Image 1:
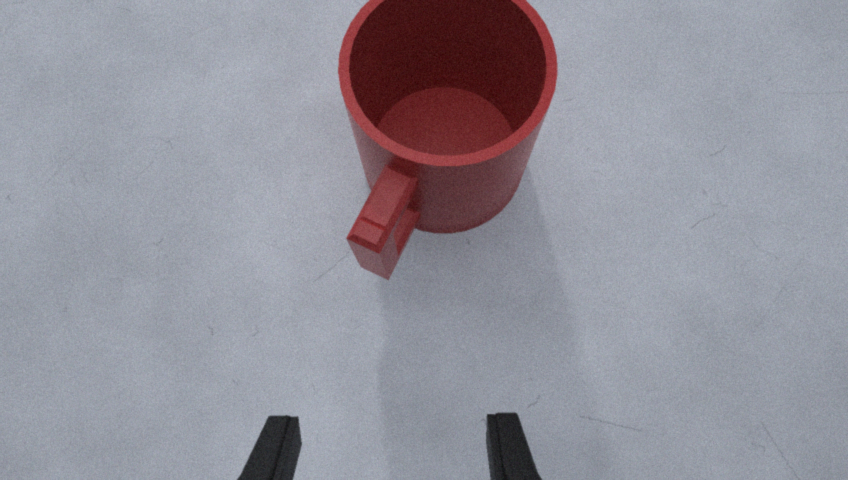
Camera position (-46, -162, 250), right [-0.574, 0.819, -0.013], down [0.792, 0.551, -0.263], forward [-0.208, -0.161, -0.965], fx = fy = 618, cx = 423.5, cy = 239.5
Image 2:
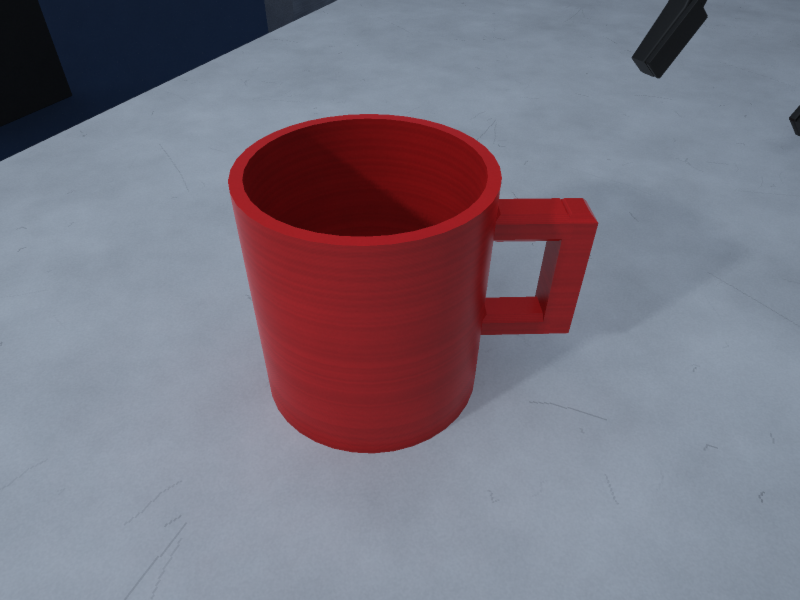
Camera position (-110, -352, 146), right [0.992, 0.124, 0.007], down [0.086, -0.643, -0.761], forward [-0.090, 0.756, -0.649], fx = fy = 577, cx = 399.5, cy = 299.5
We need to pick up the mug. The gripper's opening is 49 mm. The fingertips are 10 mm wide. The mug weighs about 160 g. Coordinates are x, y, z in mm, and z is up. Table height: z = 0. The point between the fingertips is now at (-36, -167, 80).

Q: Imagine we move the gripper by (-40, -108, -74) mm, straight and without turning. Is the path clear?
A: No.

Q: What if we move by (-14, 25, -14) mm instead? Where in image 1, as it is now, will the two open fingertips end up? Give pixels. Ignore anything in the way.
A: (410, 438) and (584, 436)

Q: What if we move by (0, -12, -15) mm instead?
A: (279, 403) and (448, 401)
